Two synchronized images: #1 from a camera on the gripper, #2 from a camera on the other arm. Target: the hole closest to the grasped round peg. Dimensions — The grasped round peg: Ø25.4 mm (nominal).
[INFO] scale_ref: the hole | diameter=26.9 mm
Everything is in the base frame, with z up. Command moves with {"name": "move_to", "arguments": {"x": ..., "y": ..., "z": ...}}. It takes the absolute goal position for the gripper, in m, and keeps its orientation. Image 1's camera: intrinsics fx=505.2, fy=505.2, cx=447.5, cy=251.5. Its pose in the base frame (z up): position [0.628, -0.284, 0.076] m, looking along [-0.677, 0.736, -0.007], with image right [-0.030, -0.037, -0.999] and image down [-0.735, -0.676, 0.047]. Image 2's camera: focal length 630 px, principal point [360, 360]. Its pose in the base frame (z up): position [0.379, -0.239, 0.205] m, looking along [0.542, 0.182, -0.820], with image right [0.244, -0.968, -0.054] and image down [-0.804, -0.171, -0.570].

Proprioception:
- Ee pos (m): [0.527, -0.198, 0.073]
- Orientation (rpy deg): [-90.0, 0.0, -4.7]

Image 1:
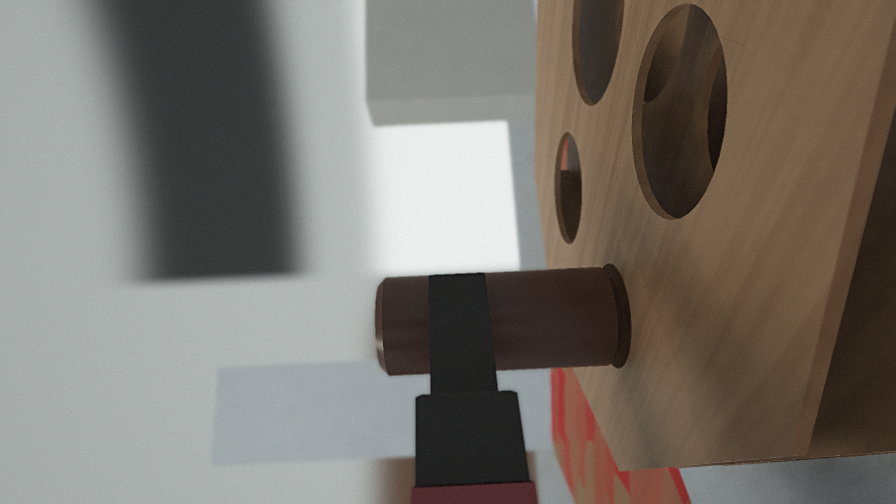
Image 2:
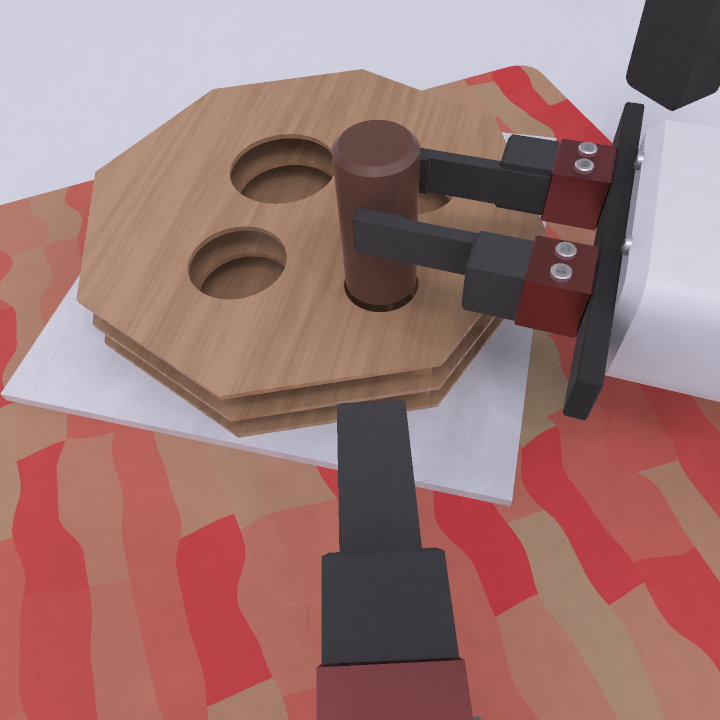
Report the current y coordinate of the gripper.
-0.198 m
